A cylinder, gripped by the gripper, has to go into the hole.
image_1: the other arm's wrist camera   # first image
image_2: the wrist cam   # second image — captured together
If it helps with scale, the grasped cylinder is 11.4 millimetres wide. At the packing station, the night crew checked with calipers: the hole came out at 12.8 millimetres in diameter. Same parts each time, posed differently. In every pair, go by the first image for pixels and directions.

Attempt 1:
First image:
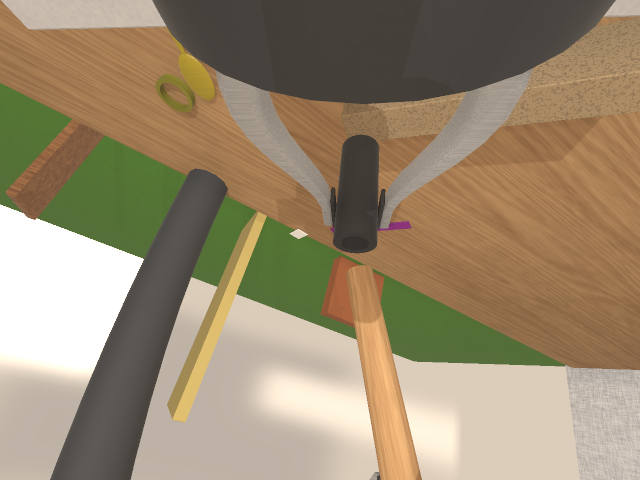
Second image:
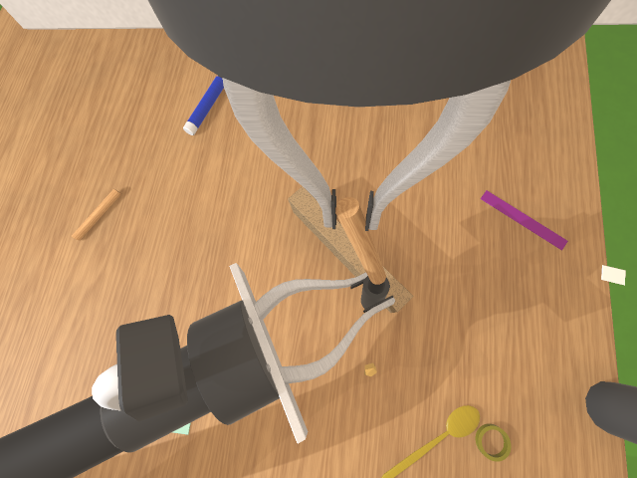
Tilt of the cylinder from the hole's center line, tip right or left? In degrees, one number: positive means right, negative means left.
-12

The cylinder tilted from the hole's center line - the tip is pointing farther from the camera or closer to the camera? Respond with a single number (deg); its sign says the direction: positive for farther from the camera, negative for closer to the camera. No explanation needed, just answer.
9

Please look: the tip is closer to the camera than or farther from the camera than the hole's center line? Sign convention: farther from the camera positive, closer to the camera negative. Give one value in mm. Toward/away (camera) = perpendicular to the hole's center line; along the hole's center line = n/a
1.3

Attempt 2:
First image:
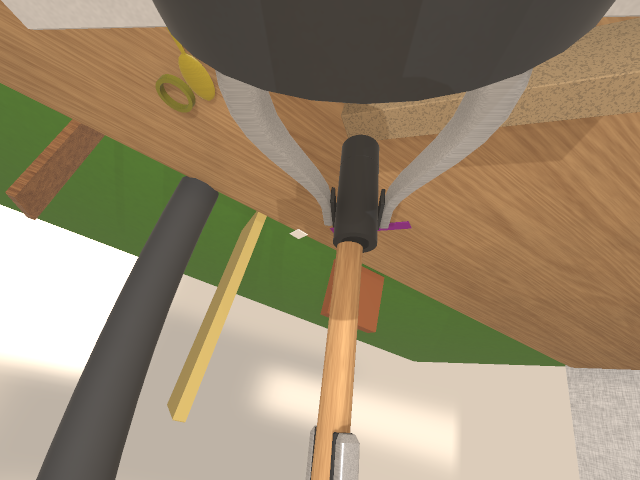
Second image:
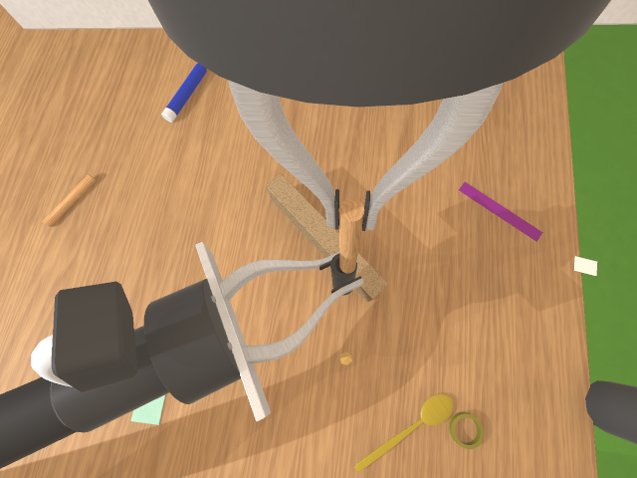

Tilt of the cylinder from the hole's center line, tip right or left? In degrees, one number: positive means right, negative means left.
1

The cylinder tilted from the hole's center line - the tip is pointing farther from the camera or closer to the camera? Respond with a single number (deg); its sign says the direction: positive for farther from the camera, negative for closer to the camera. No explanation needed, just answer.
1

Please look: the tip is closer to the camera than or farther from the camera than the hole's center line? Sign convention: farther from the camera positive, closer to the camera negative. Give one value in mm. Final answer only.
2.2

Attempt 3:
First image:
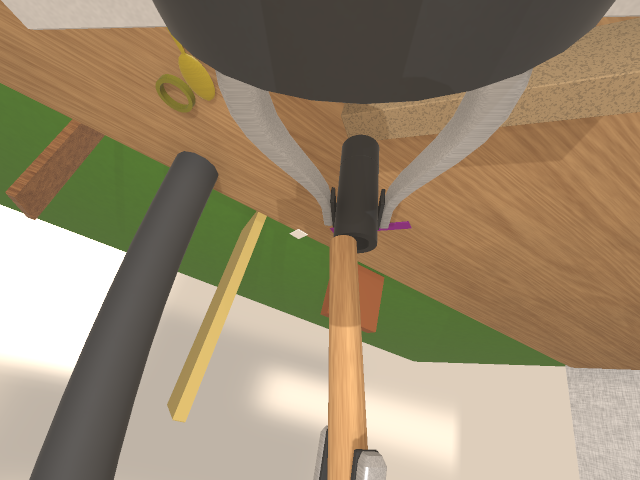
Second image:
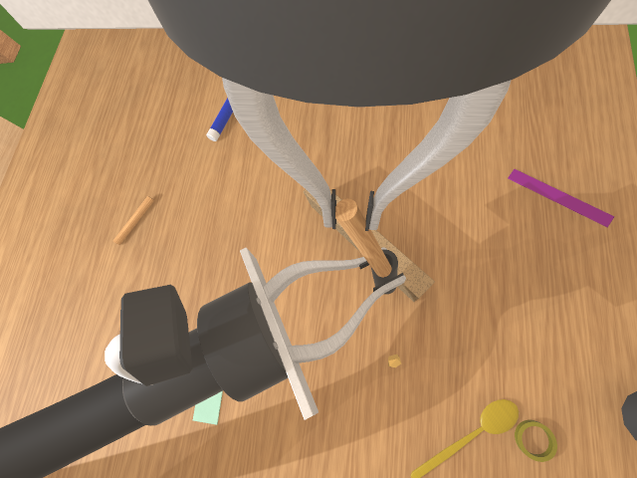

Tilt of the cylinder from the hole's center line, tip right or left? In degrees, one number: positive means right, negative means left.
-5

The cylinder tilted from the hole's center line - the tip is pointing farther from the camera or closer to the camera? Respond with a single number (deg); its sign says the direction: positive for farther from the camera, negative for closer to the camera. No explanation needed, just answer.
8

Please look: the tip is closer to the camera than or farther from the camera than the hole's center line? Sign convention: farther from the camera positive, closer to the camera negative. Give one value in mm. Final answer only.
-3.3

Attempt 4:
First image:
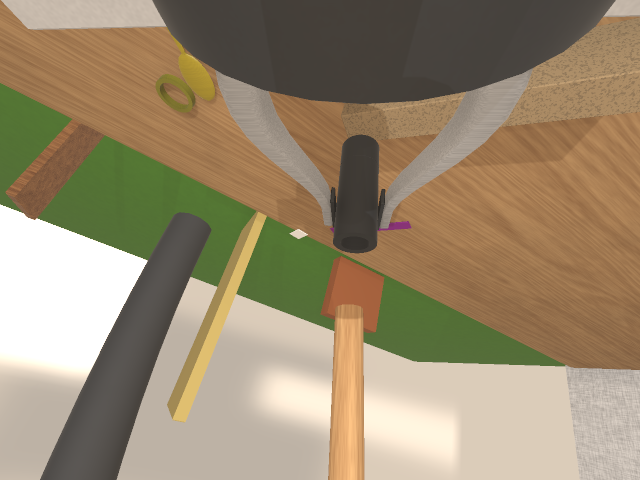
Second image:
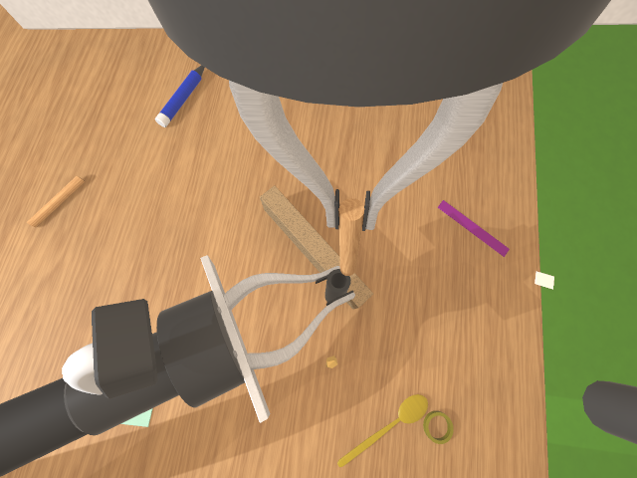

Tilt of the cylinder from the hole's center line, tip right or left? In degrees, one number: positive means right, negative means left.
-2

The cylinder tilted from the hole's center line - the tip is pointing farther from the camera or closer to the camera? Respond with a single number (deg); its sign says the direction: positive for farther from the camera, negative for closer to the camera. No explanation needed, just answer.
4

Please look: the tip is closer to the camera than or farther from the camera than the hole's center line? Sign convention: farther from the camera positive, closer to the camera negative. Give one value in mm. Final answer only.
4.7

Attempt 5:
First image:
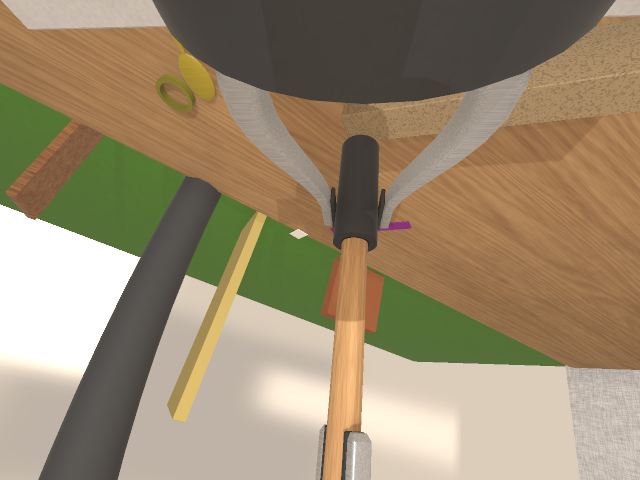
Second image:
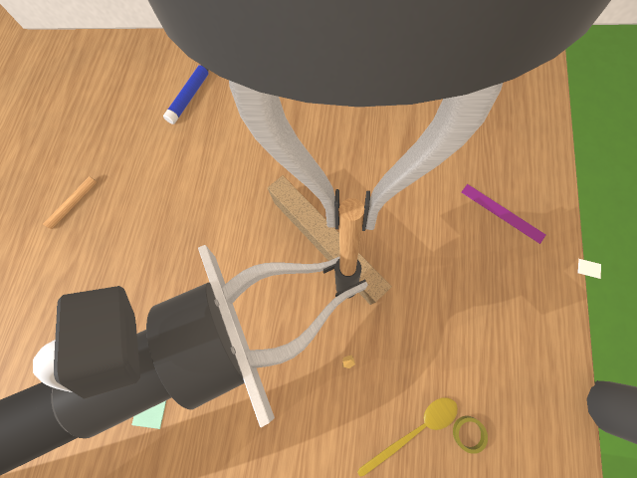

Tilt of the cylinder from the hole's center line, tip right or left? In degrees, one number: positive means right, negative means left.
0

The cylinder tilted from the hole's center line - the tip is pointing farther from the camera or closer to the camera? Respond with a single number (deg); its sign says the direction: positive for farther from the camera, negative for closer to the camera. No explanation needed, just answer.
0

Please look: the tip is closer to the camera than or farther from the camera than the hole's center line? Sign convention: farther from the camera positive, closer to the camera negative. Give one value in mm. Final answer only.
0.0

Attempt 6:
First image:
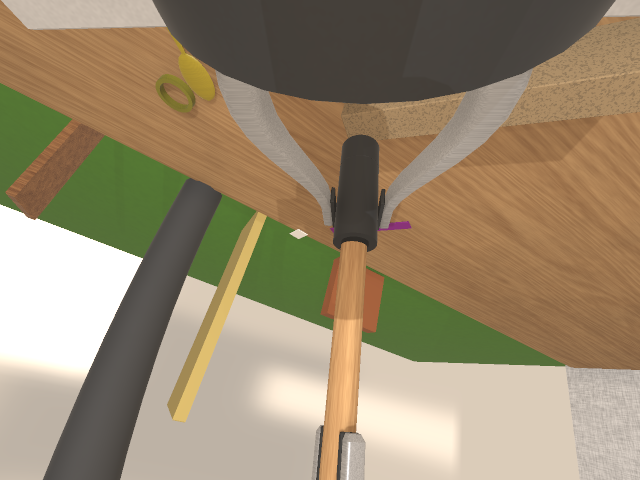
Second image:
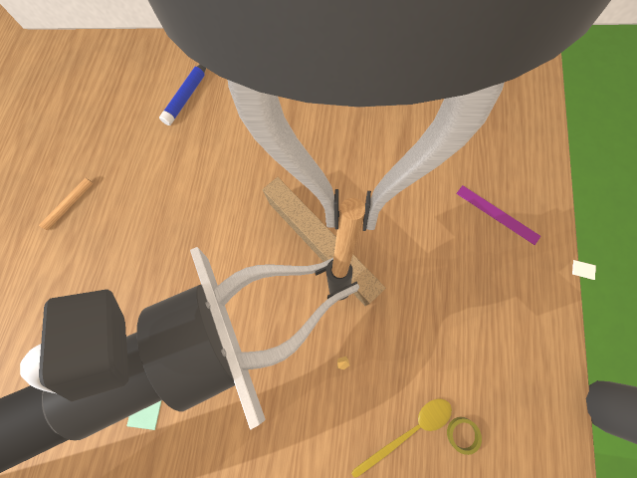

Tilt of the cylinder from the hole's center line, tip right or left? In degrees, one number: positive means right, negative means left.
1

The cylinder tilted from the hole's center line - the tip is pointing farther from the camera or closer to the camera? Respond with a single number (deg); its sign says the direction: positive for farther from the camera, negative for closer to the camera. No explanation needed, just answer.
-4

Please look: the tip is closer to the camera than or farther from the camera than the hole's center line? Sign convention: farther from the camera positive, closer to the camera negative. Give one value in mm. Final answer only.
0.4
